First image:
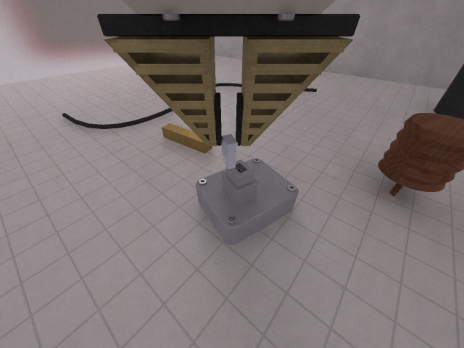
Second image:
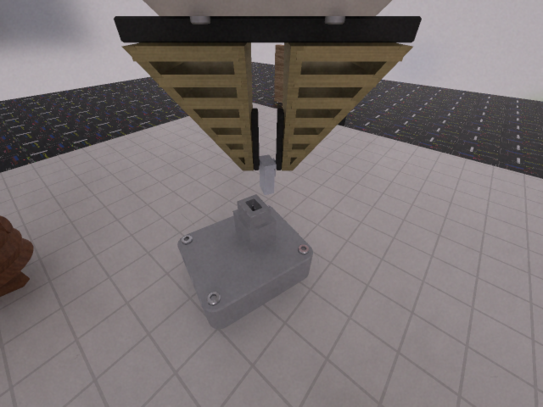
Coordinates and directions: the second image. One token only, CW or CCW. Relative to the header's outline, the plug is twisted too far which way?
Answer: CW
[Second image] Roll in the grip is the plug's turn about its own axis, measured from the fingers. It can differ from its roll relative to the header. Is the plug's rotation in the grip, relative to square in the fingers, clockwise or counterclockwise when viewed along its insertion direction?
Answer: Counterclockwise
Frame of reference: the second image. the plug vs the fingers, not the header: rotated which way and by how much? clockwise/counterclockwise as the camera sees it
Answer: counterclockwise, 18°
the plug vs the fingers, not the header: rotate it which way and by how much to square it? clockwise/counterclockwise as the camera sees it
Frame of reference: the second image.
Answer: clockwise, 18°
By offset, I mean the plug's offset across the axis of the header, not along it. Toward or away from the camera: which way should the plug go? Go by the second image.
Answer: Toward the camera
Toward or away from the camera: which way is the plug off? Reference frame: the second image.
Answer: Away from the camera
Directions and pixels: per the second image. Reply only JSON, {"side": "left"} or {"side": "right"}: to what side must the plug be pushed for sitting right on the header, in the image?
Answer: {"side": "left"}
